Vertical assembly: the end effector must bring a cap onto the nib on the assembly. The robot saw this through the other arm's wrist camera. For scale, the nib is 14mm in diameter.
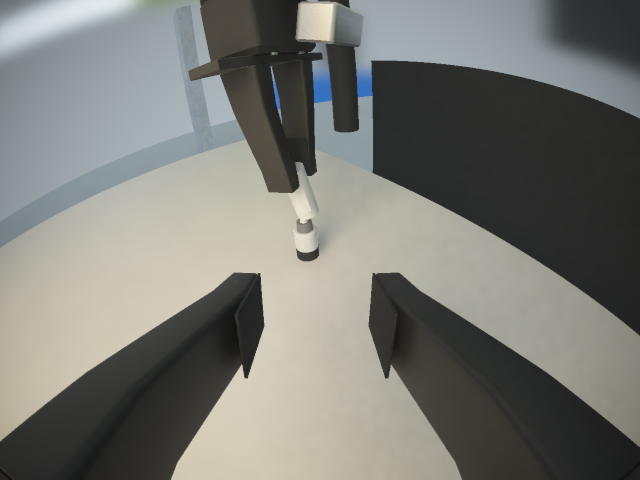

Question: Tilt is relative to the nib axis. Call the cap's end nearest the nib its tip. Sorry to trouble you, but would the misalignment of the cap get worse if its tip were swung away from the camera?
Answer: Yes

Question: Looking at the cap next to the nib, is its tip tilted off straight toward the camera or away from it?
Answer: Its tip is tilted off away from the camera.

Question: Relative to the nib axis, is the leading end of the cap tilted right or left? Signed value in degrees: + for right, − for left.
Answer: 12.0

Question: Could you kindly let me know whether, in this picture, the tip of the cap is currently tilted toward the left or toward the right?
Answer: The tip is tilted toward the right.

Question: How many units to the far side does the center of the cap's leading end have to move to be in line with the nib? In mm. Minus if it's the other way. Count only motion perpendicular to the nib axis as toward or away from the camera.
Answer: -0.5

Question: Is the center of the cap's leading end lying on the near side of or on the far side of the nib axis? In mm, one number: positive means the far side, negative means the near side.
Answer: 0.5
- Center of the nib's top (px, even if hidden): (303, 215)
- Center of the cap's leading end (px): (308, 212)
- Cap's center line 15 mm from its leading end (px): (302, 198)
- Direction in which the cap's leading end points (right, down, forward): [0.27, 0.66, 0.70]
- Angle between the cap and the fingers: 13.3 deg
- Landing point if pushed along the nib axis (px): (308, 214)
